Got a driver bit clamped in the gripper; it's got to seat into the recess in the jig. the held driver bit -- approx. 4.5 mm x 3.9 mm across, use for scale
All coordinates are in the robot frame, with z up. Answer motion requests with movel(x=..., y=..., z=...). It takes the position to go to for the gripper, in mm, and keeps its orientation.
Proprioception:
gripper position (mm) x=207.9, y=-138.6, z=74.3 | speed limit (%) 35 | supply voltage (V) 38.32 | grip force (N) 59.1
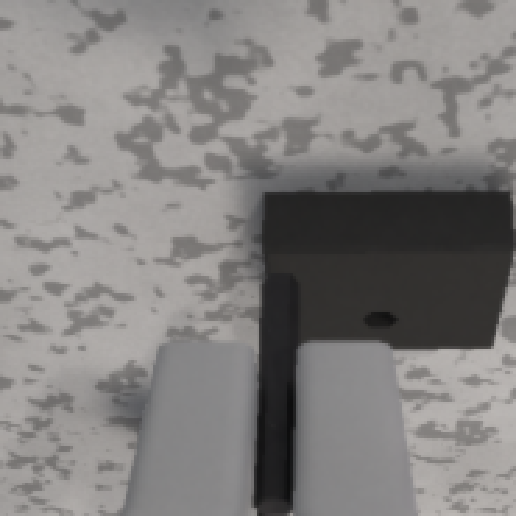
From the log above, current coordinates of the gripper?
x=207.9, y=-138.6, z=74.3
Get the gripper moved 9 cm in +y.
movel(x=207.9, y=-48.6, z=74.3)
